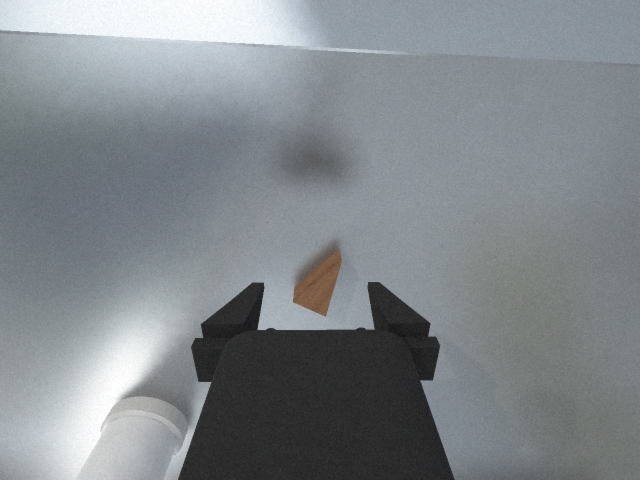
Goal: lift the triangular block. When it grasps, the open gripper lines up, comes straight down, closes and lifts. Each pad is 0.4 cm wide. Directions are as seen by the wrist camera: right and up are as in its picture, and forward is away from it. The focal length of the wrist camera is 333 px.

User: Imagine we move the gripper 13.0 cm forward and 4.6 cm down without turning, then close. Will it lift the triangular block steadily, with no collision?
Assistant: No.

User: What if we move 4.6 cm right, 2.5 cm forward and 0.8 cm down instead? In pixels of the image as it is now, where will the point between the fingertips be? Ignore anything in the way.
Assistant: [389, 291]

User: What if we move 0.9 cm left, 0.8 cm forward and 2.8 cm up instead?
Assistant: [299, 233]

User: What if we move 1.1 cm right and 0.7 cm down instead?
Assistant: [336, 296]

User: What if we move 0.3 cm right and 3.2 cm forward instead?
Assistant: [321, 278]
